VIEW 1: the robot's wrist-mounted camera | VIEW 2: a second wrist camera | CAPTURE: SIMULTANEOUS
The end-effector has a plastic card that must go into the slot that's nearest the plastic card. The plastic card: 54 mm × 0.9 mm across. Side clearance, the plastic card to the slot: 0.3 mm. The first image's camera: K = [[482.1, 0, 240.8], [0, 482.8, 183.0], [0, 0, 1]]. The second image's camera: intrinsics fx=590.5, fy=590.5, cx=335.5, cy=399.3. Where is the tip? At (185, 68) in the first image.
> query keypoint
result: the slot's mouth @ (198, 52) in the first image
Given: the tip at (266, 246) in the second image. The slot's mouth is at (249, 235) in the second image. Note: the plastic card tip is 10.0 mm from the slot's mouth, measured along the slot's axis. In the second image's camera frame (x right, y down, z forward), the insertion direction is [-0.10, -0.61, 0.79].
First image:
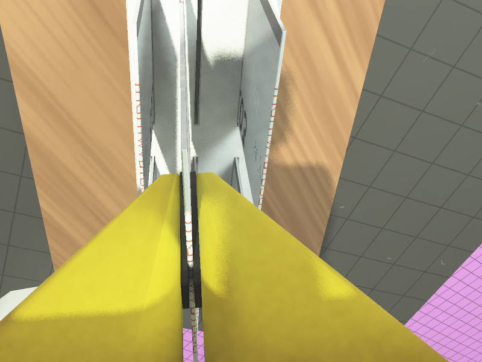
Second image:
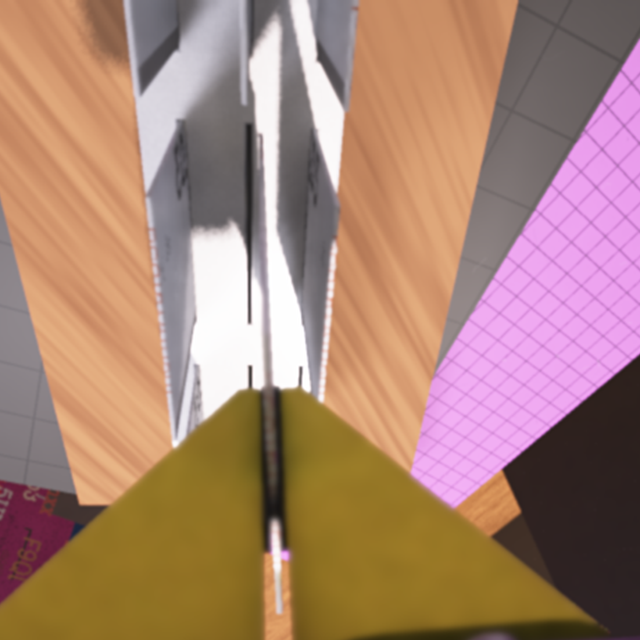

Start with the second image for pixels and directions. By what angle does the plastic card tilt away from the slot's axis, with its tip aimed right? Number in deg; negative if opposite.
0

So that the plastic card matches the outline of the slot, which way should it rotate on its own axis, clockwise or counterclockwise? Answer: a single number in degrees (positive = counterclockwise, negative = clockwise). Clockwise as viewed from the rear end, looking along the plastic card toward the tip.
-3

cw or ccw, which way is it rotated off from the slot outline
ccw

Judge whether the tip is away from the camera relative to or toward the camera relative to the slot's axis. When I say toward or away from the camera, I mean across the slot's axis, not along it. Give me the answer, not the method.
Toward

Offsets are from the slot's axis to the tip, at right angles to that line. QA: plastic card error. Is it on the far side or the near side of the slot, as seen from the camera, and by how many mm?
Near side, 1.2 mm

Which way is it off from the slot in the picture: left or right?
Right

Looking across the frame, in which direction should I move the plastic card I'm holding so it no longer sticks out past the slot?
To the left.
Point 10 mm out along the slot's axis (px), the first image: (199, 65)
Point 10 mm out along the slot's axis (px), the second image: (248, 250)
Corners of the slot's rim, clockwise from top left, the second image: (245, 128), (252, 128), (252, 322), (247, 322)
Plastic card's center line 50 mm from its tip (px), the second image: (269, 356)
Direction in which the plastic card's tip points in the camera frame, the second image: [-0.10, -0.61, 0.79]
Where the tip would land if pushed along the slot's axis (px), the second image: (266, 231)
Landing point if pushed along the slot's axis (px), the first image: (184, 55)
